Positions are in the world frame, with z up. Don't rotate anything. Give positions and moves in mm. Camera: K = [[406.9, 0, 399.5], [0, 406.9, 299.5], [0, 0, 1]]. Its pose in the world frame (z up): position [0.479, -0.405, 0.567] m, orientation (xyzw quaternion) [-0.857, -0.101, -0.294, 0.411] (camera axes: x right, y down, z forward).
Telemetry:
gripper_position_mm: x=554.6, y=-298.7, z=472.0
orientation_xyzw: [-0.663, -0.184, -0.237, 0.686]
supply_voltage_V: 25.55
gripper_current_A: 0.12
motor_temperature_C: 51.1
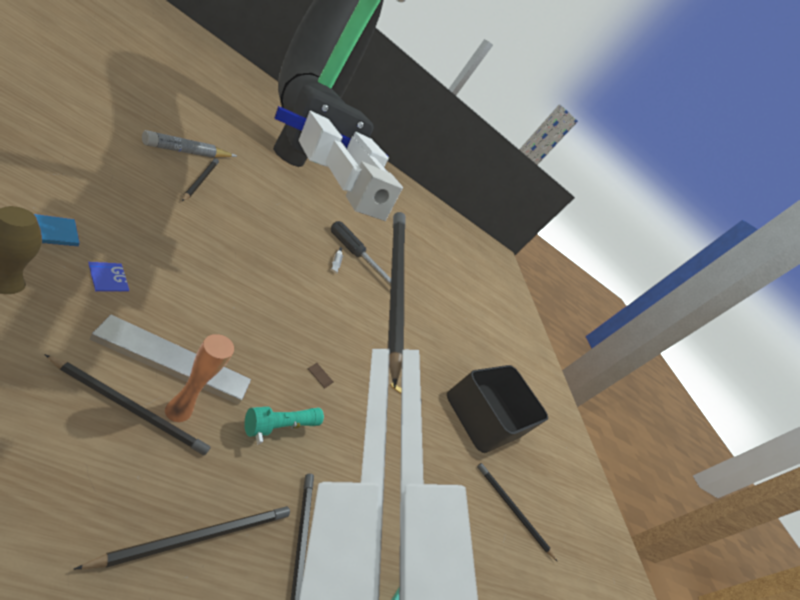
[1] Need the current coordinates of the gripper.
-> x=554.6, y=-298.7, z=472.0
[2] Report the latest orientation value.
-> [-0.663, -0.184, -0.237, 0.686]
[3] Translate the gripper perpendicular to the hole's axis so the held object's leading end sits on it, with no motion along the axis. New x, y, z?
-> x=553.4, y=-299.1, z=471.2
